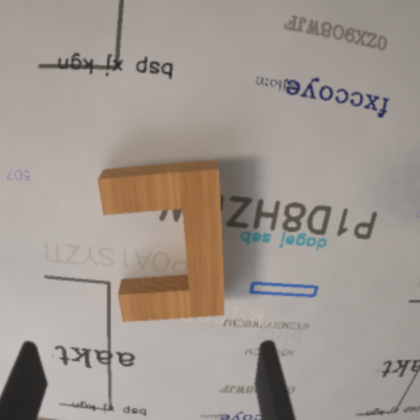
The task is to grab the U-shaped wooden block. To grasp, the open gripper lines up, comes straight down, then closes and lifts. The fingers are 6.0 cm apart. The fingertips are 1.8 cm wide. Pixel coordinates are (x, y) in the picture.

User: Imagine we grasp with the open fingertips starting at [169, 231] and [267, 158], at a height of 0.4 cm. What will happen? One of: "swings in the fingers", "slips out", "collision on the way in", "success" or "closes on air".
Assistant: success
